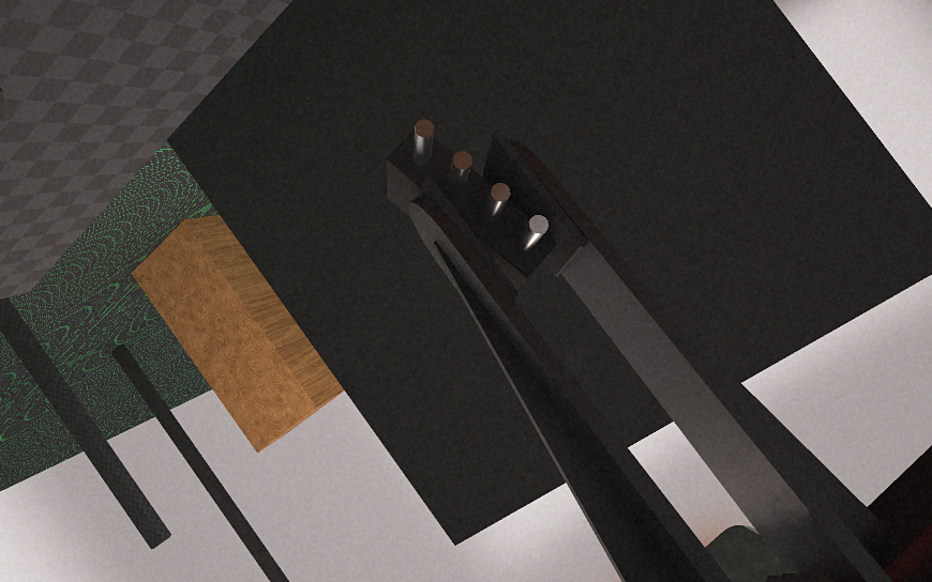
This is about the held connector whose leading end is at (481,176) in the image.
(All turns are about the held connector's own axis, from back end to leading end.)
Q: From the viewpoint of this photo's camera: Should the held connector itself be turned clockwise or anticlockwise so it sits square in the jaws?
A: clockwise
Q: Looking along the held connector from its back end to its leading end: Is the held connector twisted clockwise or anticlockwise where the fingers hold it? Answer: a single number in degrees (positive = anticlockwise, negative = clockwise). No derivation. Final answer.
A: -14
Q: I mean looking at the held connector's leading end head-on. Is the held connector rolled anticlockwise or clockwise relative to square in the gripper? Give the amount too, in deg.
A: anticlockwise, 14°
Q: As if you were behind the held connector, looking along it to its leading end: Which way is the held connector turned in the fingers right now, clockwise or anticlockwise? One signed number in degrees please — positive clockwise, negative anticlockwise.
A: 14
